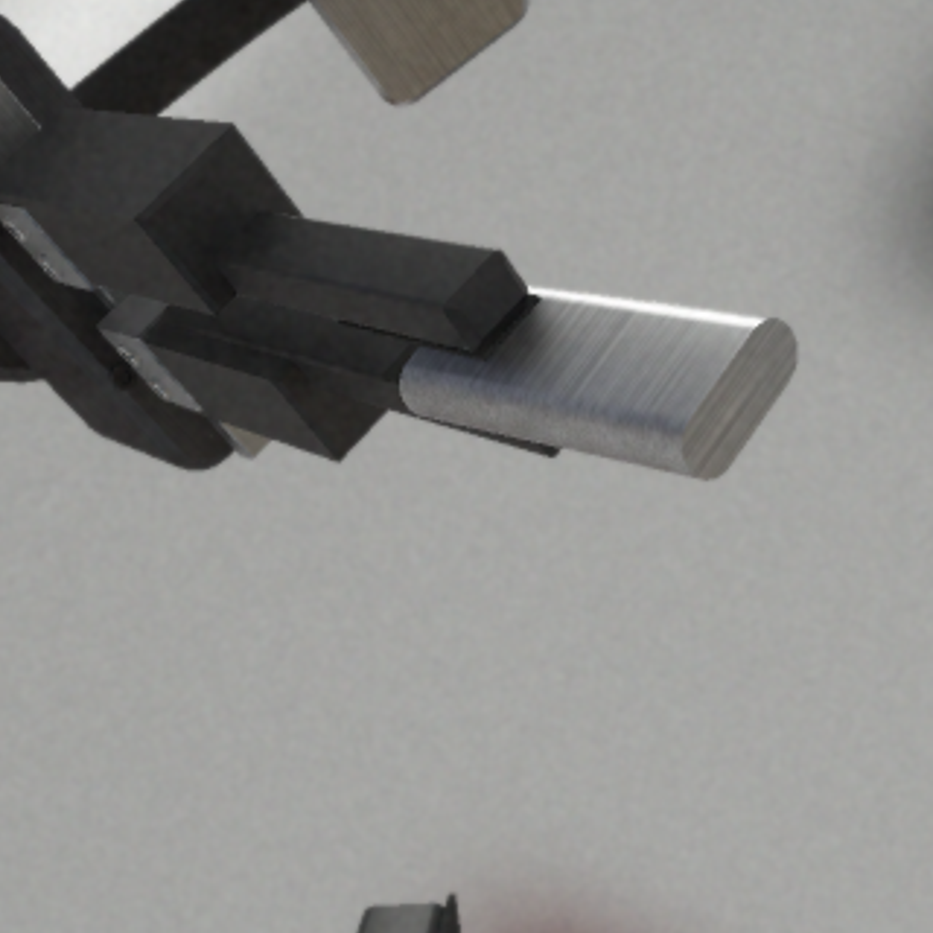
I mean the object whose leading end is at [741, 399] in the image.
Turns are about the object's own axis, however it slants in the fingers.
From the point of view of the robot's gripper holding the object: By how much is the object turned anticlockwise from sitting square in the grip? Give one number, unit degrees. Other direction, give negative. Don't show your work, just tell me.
-5
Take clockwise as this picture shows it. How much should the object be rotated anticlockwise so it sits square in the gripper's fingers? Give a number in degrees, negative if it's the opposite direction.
-5
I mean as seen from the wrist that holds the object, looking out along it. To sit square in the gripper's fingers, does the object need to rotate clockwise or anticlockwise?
anticlockwise
